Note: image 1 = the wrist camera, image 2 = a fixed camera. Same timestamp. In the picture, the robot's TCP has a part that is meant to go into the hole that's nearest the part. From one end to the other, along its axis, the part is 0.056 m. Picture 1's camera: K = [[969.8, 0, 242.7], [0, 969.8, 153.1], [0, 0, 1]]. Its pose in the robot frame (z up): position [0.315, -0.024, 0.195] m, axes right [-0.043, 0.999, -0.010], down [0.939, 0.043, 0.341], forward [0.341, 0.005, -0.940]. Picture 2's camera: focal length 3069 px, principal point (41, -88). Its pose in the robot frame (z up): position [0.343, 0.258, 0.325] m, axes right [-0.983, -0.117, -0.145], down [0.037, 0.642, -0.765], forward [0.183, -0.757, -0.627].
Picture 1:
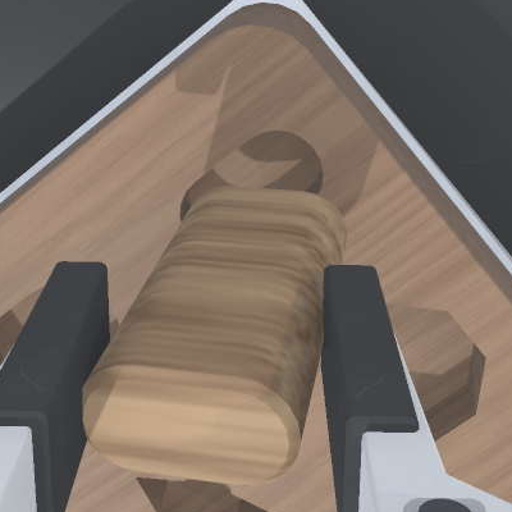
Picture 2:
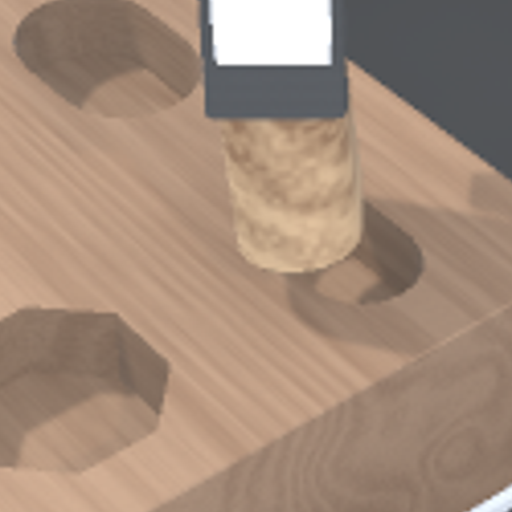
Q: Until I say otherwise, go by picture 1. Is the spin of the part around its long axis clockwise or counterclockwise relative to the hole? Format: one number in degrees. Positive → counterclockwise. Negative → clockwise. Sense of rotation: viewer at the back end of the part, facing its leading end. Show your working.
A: Across its leading end, its midline runs from (196, 221) to (340, 233)
Matched to the hole, that would run from (214, 264) to (323, 188)
So it's rolled about 40° clockwise
So: -40

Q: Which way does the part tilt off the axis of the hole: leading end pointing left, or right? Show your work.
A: Leading end at (267, 227)
50 mm back along its center line: (196, 402)
If it were straight, that would be at (245, 365)
The difference has a component of 41.4 px left
At about 8.14 px/mm, that's 41.4 / 8.14 = 5.1 mm
Its back end leans asin(5.1 / 50) = 6° that way, so its leading end points right
So: right

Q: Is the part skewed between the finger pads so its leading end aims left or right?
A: right

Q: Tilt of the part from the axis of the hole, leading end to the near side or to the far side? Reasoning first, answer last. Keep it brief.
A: If it were straight, the part would be seen about 20° from end-on
It's seen about 28° from end-on
Its back end leans 28 - 20 = 8° to the far side, so its leading end points to the near side
So: near side

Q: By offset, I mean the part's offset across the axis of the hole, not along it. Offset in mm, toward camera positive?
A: -3.0 mm
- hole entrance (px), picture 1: (250, 195)
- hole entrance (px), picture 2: (331, 236)
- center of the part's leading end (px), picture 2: (302, 216)
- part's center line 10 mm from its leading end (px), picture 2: (292, 152)
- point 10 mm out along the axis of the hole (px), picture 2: (330, 178)
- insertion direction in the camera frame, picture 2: [0.06, 0.81, 0.58]
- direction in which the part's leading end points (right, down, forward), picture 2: [0.16, 0.87, 0.47]
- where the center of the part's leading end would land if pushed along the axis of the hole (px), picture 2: (302, 253)
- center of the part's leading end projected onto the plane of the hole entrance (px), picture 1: (269, 215)

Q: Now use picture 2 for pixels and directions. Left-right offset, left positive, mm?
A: 3.7 mm
